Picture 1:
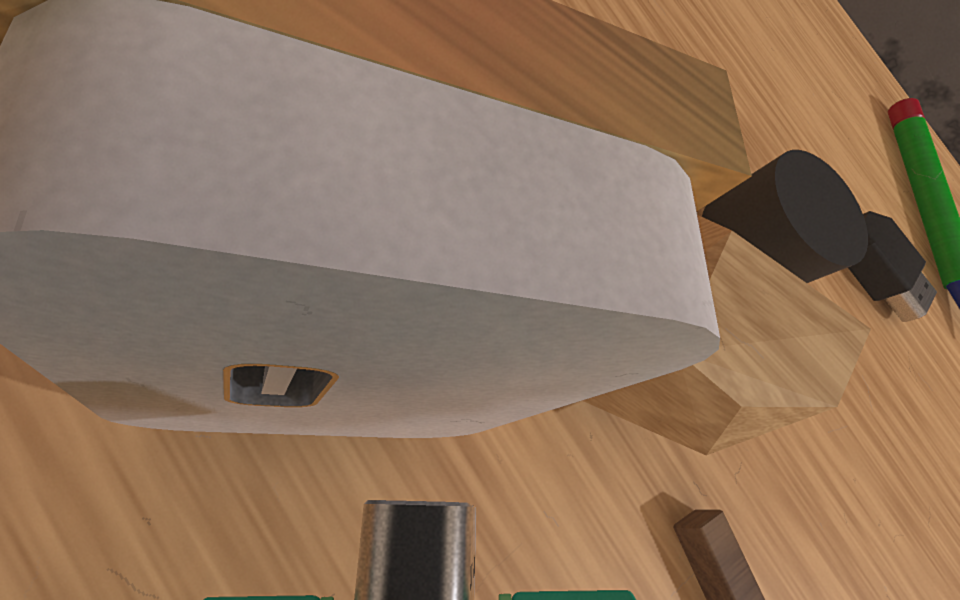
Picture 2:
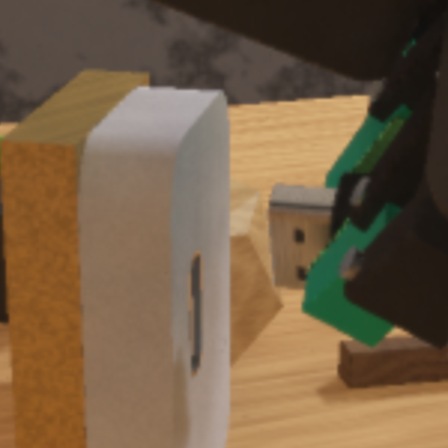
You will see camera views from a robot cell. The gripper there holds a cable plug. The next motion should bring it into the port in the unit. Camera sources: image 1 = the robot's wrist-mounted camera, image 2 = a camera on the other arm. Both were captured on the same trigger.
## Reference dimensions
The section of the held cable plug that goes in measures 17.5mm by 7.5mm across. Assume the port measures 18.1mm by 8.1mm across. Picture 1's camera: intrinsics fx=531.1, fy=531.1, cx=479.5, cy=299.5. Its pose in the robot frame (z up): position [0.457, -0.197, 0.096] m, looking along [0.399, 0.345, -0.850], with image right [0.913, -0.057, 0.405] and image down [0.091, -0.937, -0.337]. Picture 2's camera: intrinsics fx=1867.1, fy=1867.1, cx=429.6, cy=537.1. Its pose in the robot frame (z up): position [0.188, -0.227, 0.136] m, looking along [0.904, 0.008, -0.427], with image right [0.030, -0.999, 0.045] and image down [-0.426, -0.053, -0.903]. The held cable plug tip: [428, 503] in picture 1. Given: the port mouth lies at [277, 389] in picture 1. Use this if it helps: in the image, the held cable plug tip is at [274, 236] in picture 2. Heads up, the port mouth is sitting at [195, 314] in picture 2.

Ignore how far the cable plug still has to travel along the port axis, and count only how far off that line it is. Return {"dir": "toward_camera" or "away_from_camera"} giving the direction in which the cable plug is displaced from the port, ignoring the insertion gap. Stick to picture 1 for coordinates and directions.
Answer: {"dir": "toward_camera"}

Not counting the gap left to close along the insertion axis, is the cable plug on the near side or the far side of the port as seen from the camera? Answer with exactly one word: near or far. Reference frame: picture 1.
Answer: near

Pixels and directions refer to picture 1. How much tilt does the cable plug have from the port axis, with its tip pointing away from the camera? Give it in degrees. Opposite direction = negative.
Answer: 0

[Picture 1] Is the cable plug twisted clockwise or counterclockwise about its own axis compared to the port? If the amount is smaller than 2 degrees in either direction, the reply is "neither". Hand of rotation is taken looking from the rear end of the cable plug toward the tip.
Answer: Counterclockwise

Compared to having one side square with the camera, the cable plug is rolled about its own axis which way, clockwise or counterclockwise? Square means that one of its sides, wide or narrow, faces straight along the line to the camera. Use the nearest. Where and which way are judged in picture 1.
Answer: Counterclockwise

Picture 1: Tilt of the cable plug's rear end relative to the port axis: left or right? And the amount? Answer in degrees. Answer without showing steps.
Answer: Left, 3 degrees
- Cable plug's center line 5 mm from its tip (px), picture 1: [424, 572]
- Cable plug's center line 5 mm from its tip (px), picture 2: [306, 239]
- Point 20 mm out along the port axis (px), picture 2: [325, 322]
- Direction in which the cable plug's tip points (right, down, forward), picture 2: [-0.99, -0.09, 0.08]
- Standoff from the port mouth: 10.4 mm
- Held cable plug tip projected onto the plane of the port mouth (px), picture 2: [209, 232]
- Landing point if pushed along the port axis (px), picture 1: [430, 377]

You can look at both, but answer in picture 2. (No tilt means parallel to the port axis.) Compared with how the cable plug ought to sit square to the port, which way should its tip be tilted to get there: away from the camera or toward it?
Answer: Toward it

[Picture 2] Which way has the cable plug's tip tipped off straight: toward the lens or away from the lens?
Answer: Away from the lens, by 2°.
